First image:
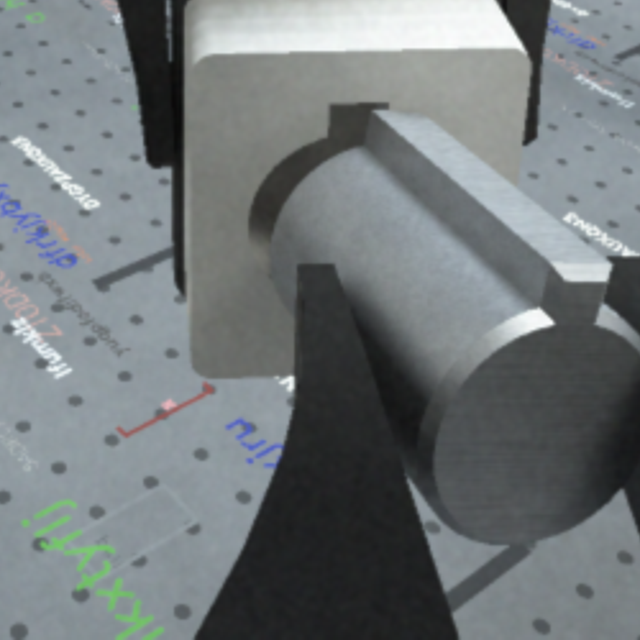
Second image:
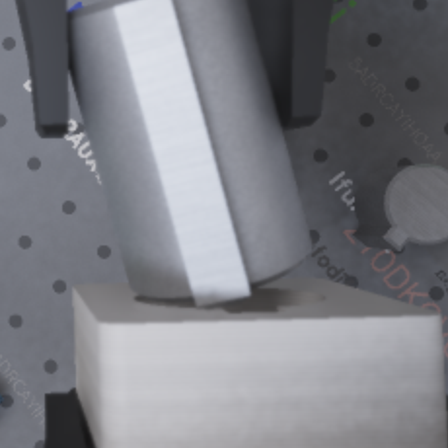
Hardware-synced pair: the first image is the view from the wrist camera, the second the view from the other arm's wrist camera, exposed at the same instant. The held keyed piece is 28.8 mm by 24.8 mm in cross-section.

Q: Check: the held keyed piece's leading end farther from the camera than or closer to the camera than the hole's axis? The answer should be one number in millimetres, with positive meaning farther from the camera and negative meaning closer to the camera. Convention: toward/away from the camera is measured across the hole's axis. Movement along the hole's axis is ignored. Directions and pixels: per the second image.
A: -1

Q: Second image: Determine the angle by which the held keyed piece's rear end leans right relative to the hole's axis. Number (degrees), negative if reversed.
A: -12

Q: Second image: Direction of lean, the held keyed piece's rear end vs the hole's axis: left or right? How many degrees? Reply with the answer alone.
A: 12° left

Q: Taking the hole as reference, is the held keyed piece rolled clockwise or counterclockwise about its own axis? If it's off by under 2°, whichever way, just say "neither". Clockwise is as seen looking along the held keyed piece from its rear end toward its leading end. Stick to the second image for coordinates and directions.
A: Clockwise

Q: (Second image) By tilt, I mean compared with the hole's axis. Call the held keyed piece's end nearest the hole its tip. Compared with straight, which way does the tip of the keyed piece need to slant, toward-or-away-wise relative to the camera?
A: Toward the camera

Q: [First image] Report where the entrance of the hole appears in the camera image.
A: (352, 222)

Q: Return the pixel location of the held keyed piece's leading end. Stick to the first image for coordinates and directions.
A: (364, 237)

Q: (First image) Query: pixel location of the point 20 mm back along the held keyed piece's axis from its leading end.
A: (444, 324)

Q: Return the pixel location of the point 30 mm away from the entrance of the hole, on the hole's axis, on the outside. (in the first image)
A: (401, 400)

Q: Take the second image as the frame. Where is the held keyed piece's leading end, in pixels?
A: (220, 271)

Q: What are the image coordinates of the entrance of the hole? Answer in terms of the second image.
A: (227, 297)

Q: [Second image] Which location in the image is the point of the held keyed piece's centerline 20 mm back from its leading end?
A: (182, 130)

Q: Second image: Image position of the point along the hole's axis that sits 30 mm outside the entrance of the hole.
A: (218, 77)

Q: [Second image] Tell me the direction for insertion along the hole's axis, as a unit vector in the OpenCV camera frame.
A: [0.03, 1.00, -0.05]

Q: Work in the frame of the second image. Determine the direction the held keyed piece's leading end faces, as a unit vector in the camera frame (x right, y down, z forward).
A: [0.28, 0.96, 0.09]

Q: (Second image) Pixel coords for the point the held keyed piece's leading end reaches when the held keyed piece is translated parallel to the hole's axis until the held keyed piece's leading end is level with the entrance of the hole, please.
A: (222, 297)

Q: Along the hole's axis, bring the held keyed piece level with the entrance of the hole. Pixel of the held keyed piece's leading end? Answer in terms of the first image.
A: (359, 220)

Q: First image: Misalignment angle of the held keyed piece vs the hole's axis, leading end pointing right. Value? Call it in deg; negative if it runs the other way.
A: -16

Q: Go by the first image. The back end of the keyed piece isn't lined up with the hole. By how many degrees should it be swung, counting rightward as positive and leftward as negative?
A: -16°
